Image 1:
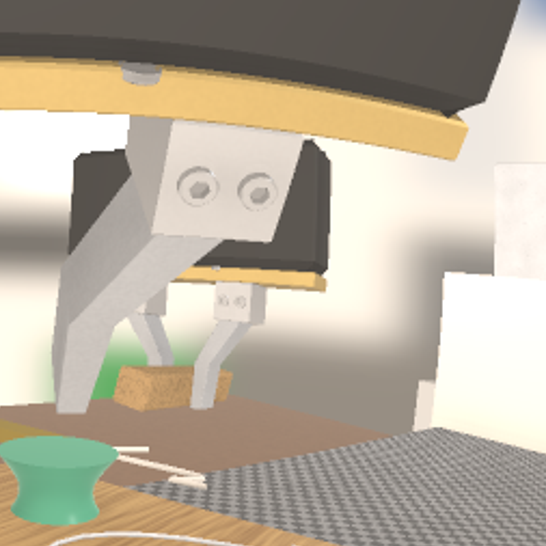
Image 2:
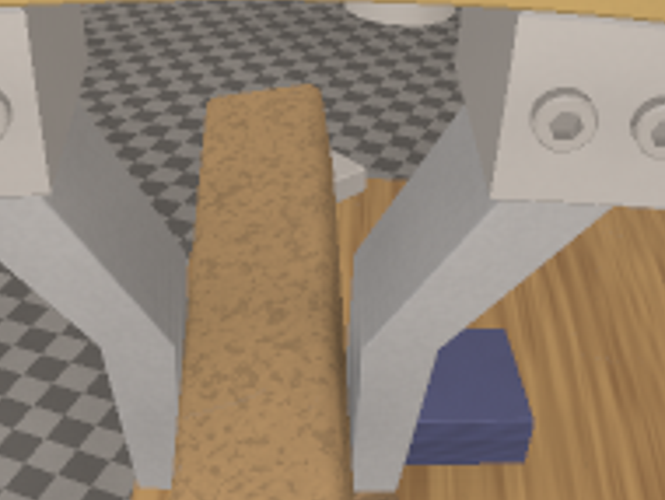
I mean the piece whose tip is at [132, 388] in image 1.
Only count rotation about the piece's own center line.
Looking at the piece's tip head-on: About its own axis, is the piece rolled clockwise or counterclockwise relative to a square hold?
clockwise
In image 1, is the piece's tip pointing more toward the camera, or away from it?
toward
